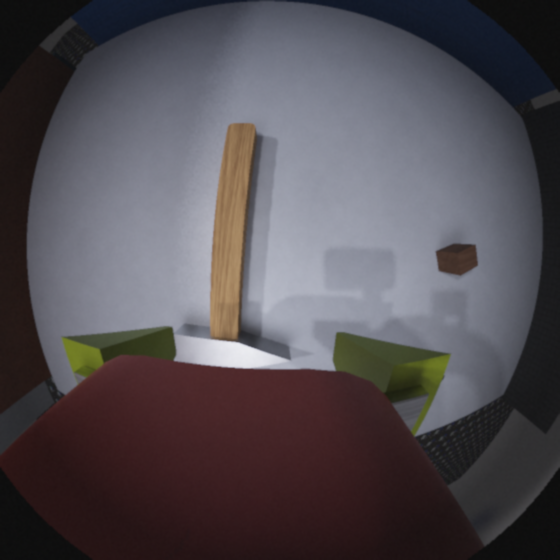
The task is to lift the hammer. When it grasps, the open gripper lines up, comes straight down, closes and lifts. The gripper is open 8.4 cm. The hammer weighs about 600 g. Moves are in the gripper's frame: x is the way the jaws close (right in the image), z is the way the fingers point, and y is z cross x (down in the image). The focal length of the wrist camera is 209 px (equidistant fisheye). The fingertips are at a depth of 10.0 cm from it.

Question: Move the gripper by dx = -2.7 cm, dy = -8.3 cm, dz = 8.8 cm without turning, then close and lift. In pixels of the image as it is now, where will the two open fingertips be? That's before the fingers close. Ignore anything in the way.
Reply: [189, 209] and [281, 207]

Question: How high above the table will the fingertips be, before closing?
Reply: 0.9 cm

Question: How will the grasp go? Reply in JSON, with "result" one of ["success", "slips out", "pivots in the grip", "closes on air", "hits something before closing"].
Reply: {"result": "pivots in the grip"}
